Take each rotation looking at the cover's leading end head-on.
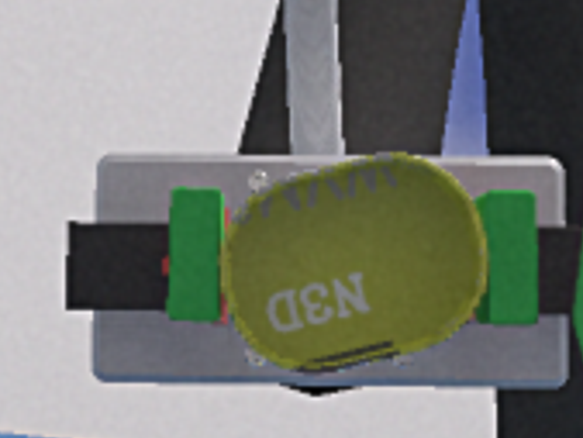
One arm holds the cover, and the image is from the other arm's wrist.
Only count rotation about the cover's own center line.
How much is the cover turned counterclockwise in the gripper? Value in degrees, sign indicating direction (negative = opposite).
14
